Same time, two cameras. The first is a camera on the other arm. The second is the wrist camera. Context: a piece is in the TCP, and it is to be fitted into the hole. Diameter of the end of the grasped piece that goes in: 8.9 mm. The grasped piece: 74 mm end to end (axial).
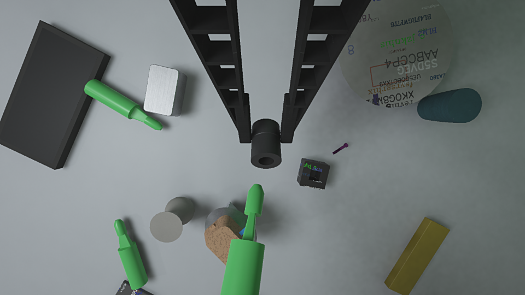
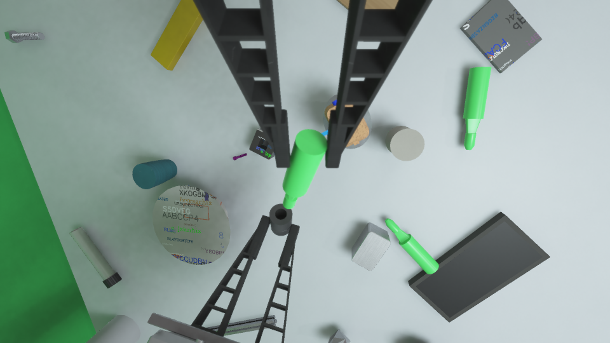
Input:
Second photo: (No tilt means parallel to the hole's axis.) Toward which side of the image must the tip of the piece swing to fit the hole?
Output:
Right
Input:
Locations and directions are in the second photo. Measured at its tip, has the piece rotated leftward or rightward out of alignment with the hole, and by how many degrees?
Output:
Leftward, 9°
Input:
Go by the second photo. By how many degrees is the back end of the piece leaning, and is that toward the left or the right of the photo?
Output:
9°, toward the right.
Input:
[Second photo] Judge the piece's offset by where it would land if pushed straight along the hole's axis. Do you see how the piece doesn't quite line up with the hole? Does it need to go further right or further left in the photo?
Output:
It needs to go further left.
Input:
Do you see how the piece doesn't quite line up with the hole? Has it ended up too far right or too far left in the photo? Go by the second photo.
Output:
It's ended up too far right.
